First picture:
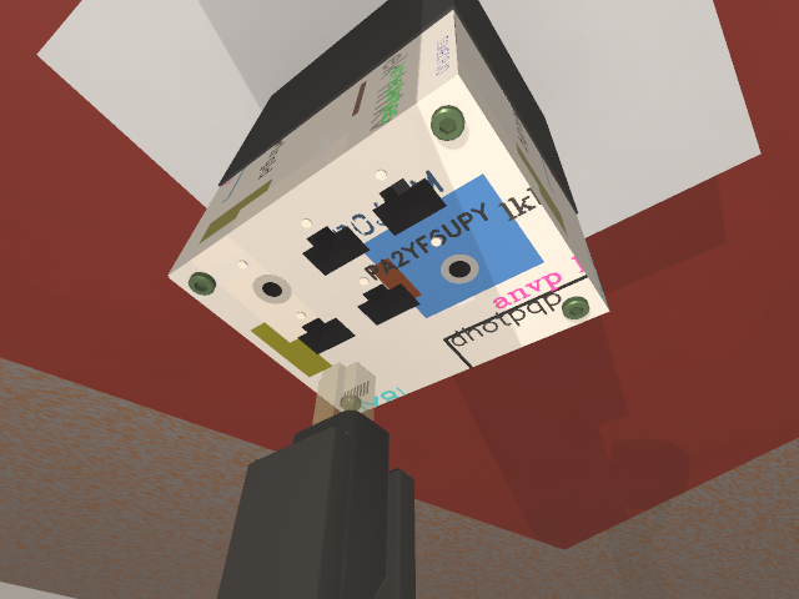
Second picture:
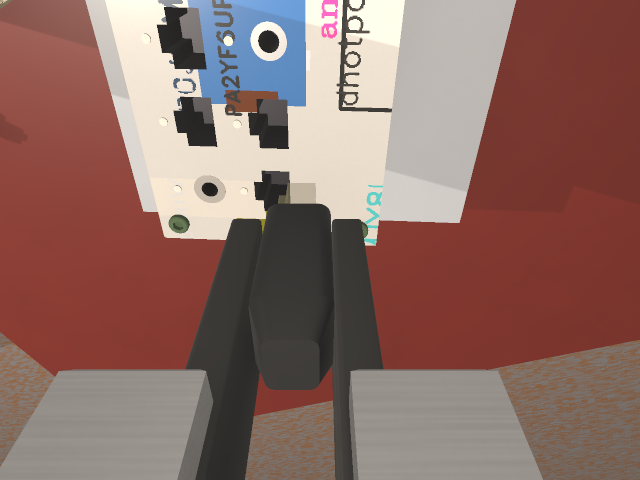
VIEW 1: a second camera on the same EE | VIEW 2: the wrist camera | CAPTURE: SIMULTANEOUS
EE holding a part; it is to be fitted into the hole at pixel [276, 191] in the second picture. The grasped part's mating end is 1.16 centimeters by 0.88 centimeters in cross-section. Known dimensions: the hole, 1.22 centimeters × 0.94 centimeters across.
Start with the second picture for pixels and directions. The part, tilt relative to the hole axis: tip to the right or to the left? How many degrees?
Left, 2 deg
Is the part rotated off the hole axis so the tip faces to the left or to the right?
Left
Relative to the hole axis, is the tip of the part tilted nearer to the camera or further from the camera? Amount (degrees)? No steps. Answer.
Further, 2 deg
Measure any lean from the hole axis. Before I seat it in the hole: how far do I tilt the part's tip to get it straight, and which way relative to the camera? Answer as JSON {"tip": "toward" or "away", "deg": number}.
{"tip": "toward", "deg": 2}
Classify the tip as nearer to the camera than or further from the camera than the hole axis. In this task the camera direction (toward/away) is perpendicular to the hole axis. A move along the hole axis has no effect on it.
Nearer
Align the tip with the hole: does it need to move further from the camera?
Yes
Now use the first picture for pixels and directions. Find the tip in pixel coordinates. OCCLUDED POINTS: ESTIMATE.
(347,377)
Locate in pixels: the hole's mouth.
(326,336)
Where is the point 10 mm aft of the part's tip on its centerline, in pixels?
(343,414)
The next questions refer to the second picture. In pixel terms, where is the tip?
(302,203)
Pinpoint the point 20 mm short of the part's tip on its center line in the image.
(298,251)
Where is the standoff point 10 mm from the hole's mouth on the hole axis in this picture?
(271,212)
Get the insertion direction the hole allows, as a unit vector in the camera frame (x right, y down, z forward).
[0.04, -0.59, 0.80]
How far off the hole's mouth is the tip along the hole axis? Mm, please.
7.9 mm
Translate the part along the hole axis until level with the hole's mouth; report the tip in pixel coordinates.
(304,187)
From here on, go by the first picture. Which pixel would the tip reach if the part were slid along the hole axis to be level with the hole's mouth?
(351,352)
